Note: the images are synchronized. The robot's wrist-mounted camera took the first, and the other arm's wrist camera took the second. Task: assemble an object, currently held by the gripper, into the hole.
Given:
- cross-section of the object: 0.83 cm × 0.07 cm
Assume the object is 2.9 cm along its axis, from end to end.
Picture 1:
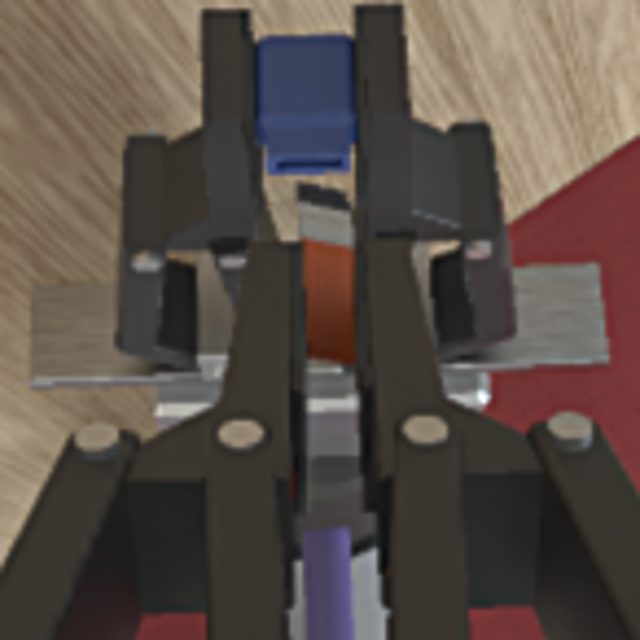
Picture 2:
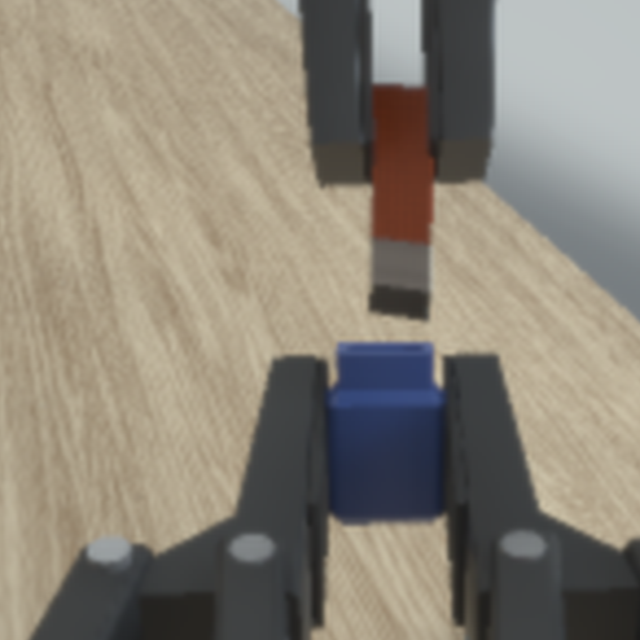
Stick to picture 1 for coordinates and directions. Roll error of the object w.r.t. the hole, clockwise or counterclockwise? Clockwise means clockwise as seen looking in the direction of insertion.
Clockwise

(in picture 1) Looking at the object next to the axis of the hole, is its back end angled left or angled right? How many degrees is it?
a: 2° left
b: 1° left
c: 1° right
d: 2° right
d

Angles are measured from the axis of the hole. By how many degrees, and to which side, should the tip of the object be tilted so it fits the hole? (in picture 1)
2° to the right

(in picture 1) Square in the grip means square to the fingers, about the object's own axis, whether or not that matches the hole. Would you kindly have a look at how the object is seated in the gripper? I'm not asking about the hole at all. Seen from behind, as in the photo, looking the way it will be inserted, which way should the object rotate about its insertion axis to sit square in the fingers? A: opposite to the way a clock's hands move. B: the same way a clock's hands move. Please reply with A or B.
A

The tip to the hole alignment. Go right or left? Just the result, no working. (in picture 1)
Left

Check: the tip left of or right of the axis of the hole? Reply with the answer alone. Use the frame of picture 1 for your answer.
Right
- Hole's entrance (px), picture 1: (308, 164)
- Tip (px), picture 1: (321, 187)
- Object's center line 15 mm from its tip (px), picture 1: (329, 272)
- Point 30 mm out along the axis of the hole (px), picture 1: (314, 340)
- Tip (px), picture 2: (399, 316)
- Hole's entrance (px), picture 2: (384, 347)
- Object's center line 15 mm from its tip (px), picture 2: (402, 201)
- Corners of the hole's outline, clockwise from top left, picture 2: (348, 345), (420, 344), (421, 348), (348, 349)
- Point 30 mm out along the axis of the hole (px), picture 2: (381, 113)
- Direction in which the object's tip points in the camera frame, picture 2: [-0.02, 0.95, 0.31]
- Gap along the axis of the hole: 4 mm
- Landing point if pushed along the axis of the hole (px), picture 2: (399, 347)
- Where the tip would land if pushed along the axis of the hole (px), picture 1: (321, 164)

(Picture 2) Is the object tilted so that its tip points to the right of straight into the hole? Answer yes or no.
no

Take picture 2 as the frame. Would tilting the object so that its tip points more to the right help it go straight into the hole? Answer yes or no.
yes
